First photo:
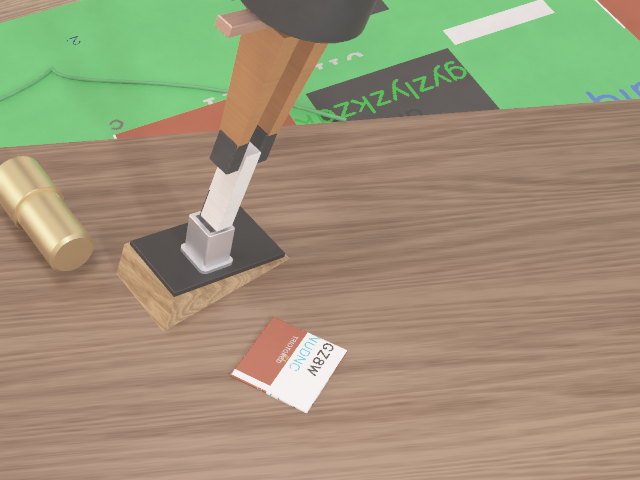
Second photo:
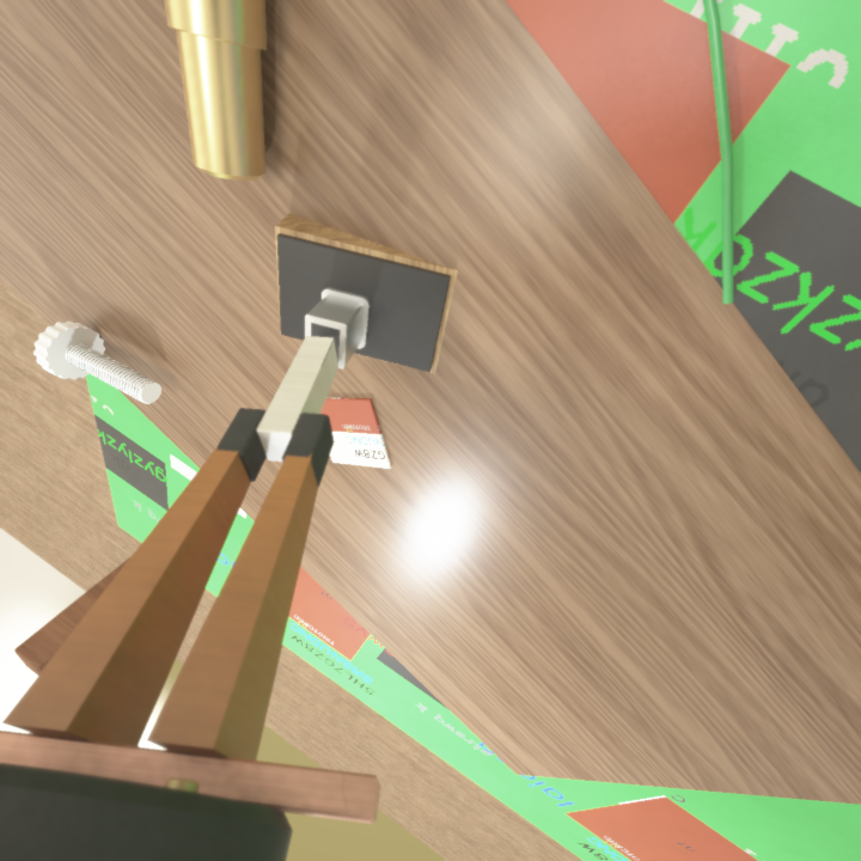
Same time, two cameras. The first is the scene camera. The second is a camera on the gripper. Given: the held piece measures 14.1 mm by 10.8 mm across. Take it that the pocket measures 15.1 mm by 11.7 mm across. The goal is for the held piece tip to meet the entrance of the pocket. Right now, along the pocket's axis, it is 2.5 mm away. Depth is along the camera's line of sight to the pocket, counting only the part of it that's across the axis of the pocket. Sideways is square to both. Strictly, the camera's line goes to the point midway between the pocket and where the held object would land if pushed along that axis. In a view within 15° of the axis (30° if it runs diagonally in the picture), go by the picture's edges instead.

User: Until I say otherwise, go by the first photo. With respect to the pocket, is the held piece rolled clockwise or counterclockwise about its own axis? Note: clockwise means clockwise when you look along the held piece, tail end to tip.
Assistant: counterclockwise

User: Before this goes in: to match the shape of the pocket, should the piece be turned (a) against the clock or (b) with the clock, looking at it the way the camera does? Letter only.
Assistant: b

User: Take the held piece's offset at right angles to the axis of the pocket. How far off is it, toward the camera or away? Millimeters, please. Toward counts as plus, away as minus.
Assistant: +2 mm

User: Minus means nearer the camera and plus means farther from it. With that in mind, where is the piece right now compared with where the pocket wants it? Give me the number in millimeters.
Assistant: -2 mm
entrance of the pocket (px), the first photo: [212, 221]
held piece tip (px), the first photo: [215, 220]
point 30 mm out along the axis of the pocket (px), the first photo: [219, 176]
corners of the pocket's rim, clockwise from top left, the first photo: [195, 215], [213, 209], [229, 226], [210, 232]
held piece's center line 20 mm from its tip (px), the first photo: [226, 192]
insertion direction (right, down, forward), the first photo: [-0.19, 0.75, 0.64]
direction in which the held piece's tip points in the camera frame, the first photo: [-0.34, 0.70, 0.63]
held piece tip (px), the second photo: [323, 351]
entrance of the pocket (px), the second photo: [325, 343]
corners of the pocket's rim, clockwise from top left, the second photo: [311, 322], [340, 329], [338, 363], [310, 356]
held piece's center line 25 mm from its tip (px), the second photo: [304, 392]
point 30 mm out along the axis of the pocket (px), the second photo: [293, 381]
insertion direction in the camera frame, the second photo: [0.17, -0.60, 0.78]
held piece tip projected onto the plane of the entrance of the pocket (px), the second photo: [325, 348]
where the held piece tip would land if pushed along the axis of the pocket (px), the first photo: [215, 223]

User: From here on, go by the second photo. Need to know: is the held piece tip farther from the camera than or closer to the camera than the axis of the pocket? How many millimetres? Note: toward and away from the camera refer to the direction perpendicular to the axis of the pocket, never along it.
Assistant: 2 mm farther
